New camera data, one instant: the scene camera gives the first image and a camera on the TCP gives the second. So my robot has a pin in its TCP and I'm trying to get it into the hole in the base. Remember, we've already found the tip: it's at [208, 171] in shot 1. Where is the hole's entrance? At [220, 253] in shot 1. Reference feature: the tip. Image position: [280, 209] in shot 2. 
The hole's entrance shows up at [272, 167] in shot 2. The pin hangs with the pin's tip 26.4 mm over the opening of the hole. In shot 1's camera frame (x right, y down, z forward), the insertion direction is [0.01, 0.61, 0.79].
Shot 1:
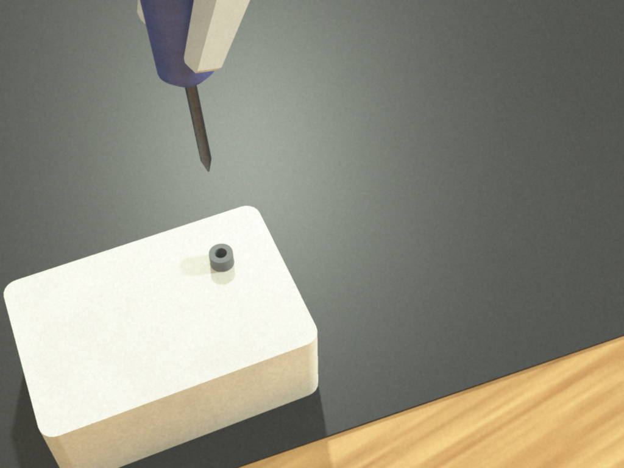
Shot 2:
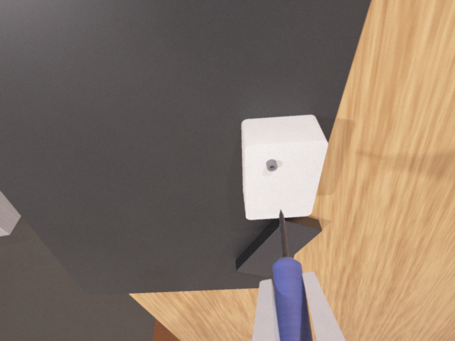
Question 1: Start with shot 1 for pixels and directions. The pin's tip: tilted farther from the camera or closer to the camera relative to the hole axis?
closer
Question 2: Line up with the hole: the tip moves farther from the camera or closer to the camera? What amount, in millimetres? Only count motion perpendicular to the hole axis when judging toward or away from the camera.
0.5 mm closer
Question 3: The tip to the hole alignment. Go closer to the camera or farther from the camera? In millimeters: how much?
0.5 mm closer
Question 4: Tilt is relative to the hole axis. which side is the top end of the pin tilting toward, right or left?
left
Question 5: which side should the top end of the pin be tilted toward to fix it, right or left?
right
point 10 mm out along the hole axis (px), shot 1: [216, 224]
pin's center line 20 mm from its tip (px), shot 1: [192, 93]
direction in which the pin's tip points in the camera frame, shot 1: [0.07, 0.66, 0.75]
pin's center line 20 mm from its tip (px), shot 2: [285, 251]
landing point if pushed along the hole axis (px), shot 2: [271, 167]
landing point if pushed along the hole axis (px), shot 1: [220, 251]
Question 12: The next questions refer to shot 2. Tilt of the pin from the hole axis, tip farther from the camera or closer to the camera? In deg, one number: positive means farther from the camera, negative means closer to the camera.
0
